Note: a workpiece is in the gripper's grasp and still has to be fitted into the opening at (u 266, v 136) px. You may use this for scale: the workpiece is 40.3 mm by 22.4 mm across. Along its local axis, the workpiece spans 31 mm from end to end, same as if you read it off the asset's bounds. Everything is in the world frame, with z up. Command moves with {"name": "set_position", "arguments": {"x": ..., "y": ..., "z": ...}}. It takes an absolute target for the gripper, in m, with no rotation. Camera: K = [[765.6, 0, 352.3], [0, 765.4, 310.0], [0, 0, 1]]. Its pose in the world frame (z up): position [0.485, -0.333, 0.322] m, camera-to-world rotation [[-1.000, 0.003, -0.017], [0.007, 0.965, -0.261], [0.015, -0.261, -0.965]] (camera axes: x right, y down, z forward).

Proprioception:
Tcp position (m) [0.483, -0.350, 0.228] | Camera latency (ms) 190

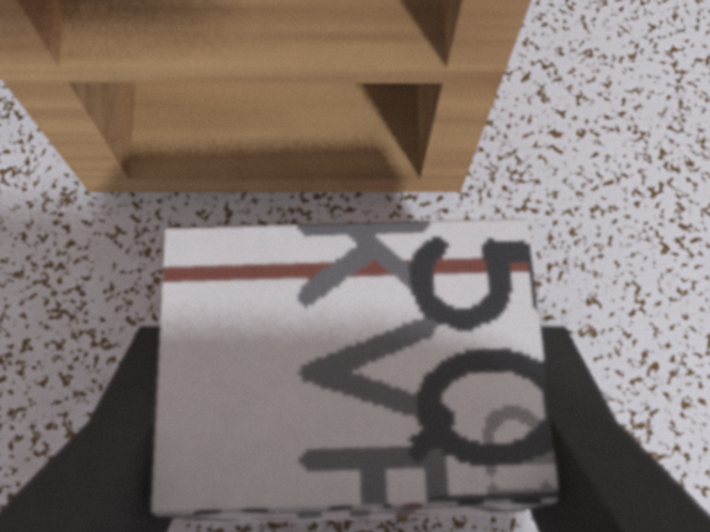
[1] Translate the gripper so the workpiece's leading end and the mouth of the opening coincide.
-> {"name": "set_position", "arguments": {"x": 0.494, "y": -0.369, "z": 0.223}}
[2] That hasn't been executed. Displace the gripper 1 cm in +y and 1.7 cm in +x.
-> {"name": "set_position", "arguments": {"x": 0.500, "y": -0.340, "z": 0.228}}
